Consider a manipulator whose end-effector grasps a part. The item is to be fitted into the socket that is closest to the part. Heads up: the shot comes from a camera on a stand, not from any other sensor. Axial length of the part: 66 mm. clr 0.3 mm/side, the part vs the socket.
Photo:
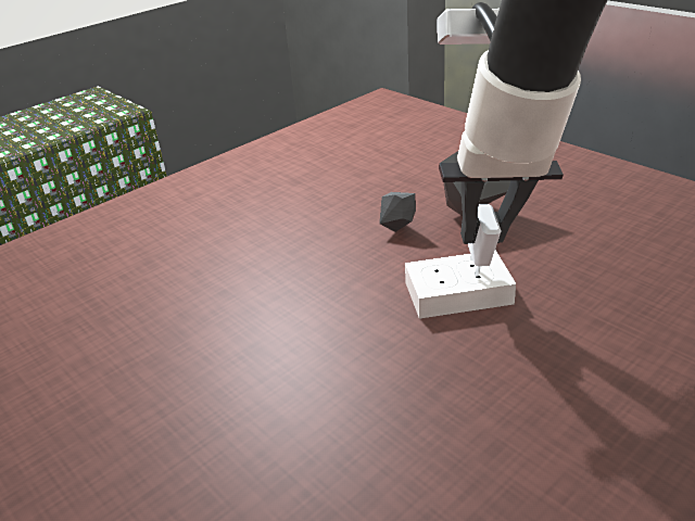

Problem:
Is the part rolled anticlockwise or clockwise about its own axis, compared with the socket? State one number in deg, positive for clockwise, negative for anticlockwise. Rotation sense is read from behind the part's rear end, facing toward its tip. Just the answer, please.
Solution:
3
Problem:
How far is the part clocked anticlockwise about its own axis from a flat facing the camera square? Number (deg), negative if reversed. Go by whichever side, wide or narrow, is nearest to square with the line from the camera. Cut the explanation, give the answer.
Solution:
24
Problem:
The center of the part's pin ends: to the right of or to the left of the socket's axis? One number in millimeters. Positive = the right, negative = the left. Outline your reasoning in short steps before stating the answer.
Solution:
Tip at [474, 267], socket at [475, 271]
Gap along the axis ≈ 5.8 mm
Pushed straight in, it lands at [473, 272]
Its miss has a component of 1.3 px to the left
Scale that way ≈ 1.08 px/mm
Offset = 1.3 / 1.08 = 1.2 mm
=> -1.2
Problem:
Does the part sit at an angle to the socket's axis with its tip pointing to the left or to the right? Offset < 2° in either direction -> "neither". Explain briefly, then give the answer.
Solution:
Tip at [474, 267]
50 mm back along its center line: [484, 229]
If it were straight, that would be at [476, 221]
The difference has a component of 9.2 px to the right
At about 1.15 px/mm, that's 9.2 / 1.15 = 8.0 mm
Its rear end leans asin(8.0 / 50) = 9° that way, so its tip points to the left
=> left
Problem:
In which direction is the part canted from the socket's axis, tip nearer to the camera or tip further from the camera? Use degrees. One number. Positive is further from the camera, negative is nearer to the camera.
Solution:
12
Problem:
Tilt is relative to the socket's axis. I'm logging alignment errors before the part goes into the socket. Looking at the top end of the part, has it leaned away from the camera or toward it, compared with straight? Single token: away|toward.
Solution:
toward
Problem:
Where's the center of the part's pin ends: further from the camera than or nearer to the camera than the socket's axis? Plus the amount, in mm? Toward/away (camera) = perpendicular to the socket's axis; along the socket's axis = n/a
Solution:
1.8 mm nearer
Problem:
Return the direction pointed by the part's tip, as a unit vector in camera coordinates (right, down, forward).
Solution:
[-0.06, 0.67, 0.74]
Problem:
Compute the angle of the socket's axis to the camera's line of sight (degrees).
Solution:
55
